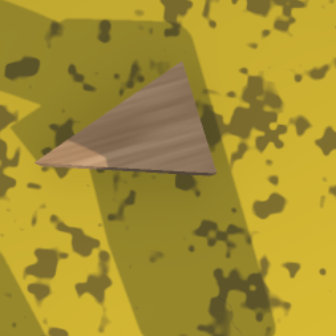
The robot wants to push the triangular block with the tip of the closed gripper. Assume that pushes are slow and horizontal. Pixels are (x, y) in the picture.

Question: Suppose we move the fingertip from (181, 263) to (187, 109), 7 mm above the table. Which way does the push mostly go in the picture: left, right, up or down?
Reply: up

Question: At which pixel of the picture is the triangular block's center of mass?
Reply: (144, 134)

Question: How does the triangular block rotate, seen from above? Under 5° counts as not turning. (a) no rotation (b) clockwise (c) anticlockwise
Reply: c
